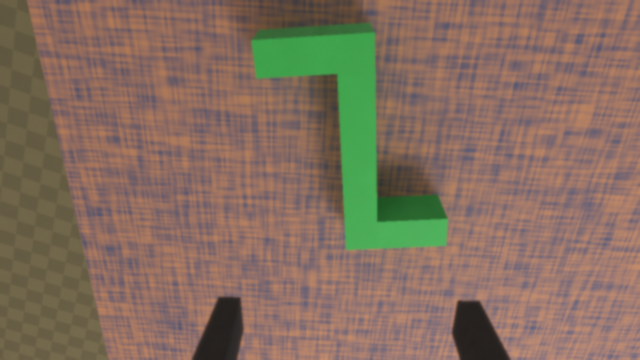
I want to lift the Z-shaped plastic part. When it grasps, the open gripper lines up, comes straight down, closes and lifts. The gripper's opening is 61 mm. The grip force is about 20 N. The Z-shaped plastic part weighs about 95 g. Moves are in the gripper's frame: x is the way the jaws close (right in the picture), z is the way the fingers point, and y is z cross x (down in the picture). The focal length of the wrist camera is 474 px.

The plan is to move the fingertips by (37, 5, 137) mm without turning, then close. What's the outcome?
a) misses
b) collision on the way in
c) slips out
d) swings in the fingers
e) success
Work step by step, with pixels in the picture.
Open fingertips: (350, 144) and (462, 145)
Their height above the table: 16 mm
Way in: a finger hits the Z-shaped plastic part at (350, 164).
Answer: b

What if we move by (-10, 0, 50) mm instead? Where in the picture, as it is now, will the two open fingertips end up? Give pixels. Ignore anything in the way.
(238, 222) and (398, 224)

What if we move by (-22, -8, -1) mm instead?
(161, 293) and (379, 296)

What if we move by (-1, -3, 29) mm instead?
(251, 248) and (431, 250)

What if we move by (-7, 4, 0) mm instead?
(220, 325) and (428, 328)
